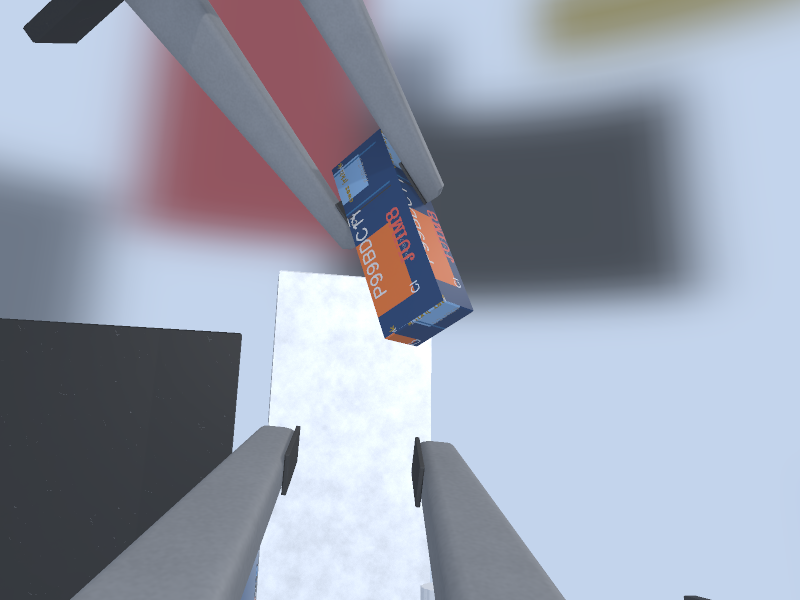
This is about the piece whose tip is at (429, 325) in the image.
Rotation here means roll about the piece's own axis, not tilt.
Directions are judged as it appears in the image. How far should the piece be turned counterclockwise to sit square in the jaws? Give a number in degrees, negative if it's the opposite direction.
-9
